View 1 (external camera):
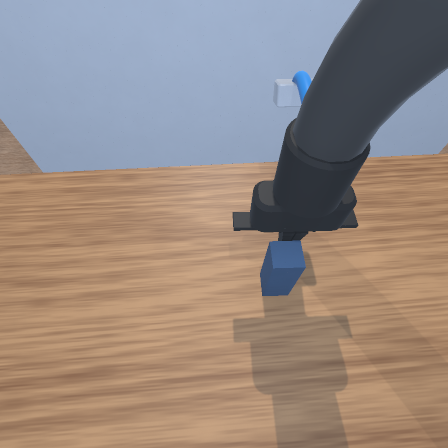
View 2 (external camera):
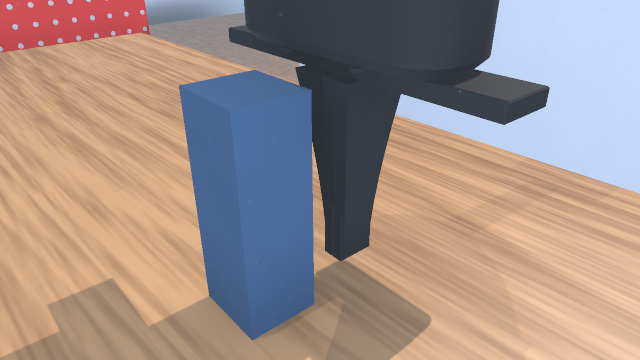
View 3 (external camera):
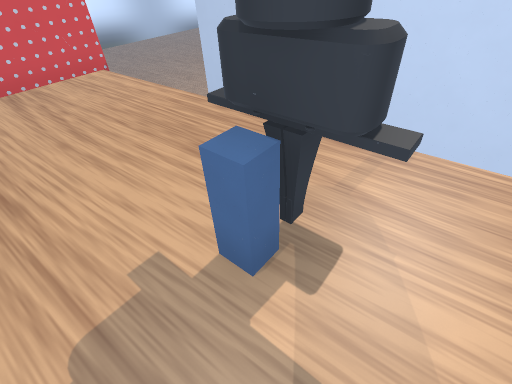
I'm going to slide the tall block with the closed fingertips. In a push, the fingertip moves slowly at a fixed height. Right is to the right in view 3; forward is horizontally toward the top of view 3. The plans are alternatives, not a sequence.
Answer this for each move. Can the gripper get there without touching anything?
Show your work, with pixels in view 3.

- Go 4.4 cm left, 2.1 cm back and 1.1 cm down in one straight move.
Path of the gripper's tip: (291, 215) to (231, 250)
Height above the table: 1.4 cm to 0.3 cm
After 0.9 cm, a finger hits the tall block at (249, 130).
Answer: No.

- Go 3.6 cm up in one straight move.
Path of the gripper's tip: (291, 215) to (293, 175)
Height above the table: 1.4 cm to 5.0 cm
Nothing is in the way.
Answer: Yes.
